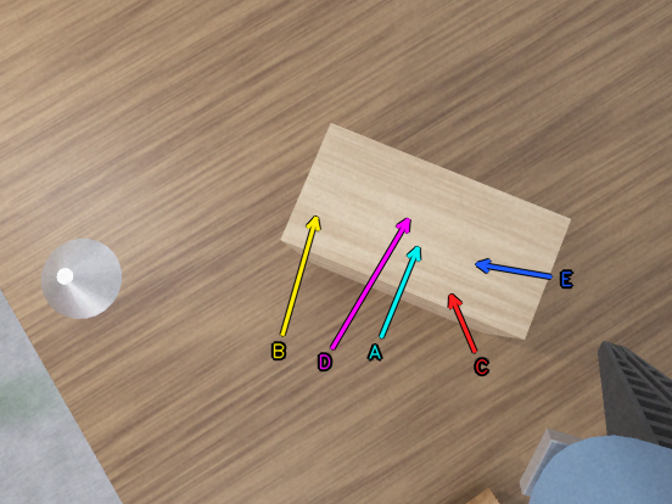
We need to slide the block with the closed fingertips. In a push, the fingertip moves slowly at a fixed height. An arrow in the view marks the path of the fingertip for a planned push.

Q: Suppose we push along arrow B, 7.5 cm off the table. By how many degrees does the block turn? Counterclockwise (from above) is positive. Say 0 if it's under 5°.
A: -14
